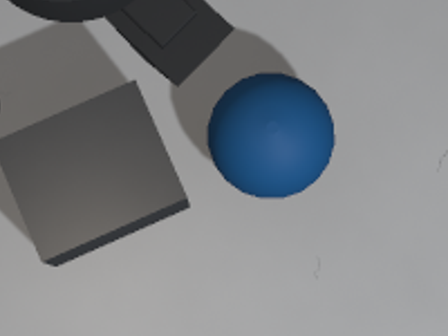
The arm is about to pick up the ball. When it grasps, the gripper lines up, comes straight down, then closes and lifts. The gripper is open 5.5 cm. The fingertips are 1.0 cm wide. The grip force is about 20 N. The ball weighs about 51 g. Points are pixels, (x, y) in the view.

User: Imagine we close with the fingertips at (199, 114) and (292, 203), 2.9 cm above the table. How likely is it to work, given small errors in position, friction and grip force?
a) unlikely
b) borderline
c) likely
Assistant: b
